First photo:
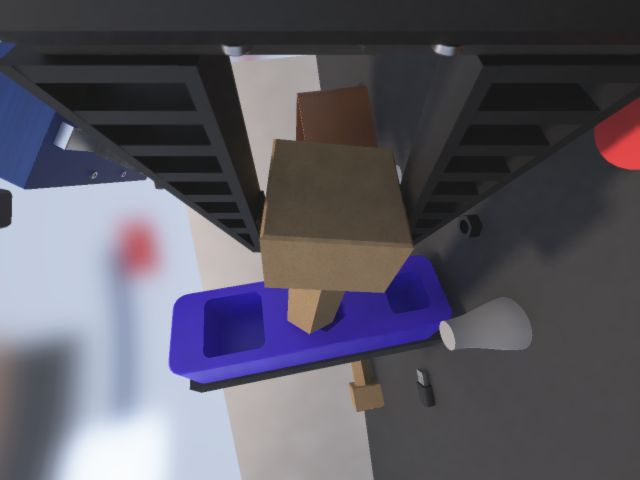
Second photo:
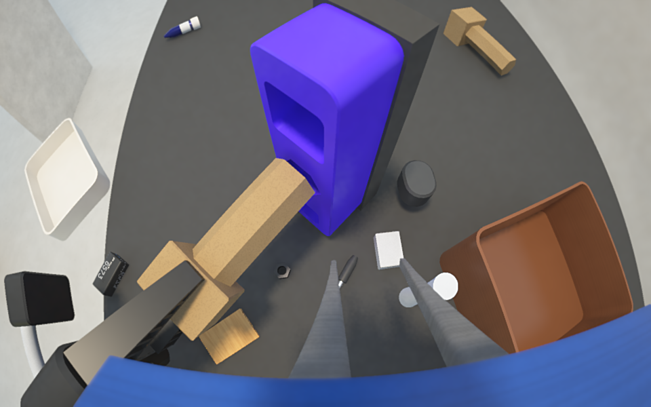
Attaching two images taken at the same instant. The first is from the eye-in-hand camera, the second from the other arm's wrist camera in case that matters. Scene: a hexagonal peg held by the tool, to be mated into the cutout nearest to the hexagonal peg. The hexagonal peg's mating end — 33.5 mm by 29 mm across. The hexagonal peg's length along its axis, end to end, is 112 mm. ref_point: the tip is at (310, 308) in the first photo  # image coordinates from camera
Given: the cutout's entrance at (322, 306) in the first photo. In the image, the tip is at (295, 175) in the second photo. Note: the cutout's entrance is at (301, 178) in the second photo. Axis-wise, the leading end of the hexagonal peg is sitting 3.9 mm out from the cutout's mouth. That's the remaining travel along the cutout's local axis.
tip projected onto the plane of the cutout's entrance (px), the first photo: (310, 310)
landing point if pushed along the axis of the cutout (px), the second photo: (299, 170)

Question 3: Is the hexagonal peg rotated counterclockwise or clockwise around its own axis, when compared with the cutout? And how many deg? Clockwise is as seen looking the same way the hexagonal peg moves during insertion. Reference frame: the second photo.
clockwise, 10.6 degrees

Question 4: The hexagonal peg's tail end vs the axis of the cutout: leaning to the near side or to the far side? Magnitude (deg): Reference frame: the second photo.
far side, 5.6 degrees
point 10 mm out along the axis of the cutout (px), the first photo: (322, 301)
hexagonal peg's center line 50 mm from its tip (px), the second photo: (240, 234)

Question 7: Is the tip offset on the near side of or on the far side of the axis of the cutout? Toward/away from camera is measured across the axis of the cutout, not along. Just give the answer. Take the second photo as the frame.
near side

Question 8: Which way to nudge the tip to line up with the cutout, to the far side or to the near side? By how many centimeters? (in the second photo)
far side, 0.7 cm

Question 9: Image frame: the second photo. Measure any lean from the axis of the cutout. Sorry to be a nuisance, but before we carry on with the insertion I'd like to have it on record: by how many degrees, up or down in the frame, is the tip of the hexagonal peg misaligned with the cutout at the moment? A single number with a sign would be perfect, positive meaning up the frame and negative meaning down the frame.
+3.6°

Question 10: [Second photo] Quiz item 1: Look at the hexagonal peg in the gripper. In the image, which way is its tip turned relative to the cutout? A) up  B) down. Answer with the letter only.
A
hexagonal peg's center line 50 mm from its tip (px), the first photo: (318, 272)
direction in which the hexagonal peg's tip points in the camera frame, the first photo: [-0.11, 0.57, 0.82]
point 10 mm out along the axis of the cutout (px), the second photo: (291, 188)
